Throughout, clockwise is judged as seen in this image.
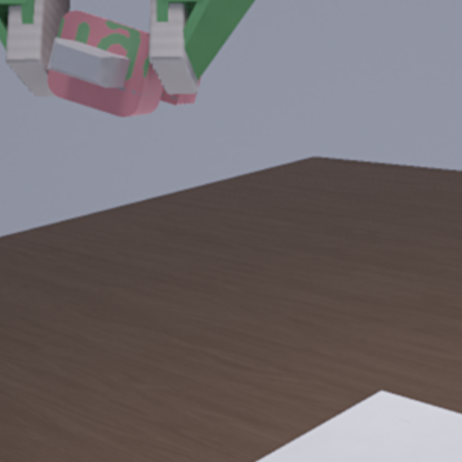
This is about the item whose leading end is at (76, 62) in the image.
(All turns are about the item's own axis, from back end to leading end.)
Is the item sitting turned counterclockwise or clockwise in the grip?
clockwise

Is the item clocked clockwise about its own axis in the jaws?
yes
